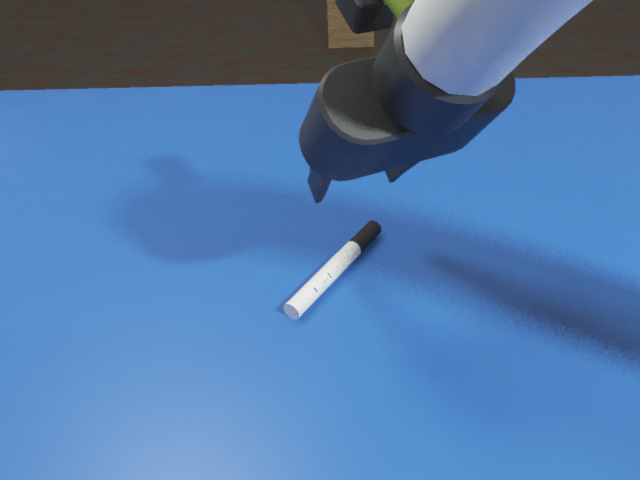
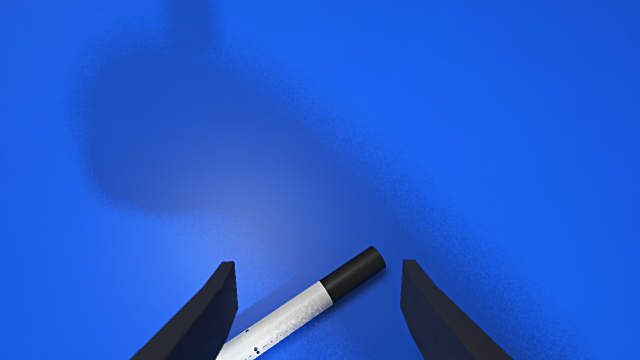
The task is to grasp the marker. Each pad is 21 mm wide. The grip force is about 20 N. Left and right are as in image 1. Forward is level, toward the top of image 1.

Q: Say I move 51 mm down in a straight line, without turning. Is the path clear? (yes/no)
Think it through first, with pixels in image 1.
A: Path of the gripper's tip: (351, 181) to (352, 229)
Height above the table: 86 mm to 35 mm
Nothing is in the way.
Answer: yes
